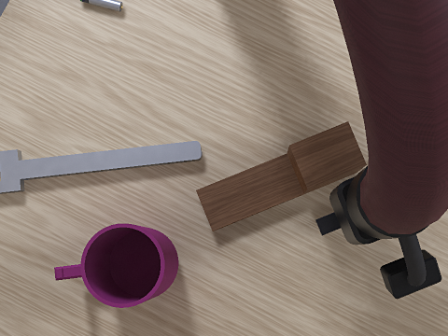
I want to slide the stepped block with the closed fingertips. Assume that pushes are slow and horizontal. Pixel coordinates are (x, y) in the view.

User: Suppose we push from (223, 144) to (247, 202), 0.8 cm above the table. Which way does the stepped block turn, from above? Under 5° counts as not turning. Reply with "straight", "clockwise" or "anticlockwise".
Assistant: anticlockwise

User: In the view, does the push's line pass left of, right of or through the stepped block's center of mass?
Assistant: Left of it

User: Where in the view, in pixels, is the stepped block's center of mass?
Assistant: (304, 168)

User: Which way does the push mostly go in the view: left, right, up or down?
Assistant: down
